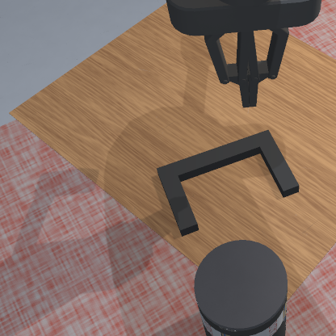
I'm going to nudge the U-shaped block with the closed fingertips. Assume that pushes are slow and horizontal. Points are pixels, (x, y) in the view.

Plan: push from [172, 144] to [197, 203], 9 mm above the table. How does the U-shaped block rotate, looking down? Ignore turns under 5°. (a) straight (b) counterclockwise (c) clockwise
b
